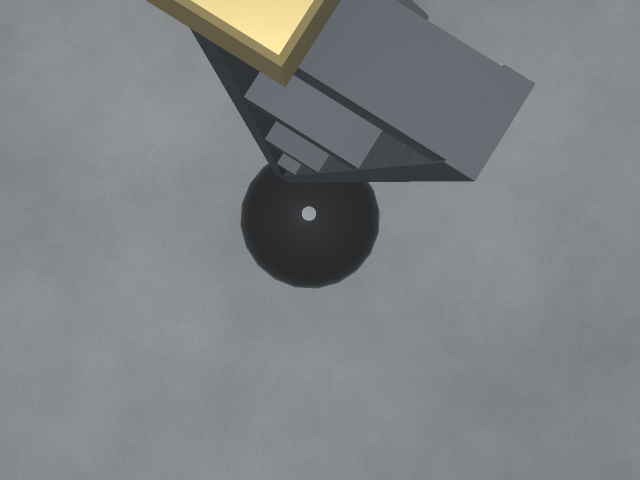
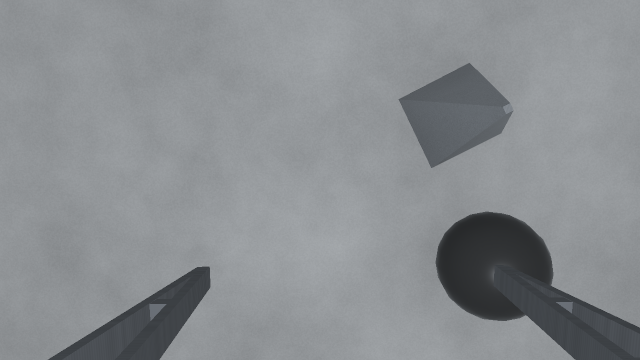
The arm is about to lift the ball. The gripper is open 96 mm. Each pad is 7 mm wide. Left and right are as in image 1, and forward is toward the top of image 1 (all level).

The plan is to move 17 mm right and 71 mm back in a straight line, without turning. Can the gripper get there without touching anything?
Yes
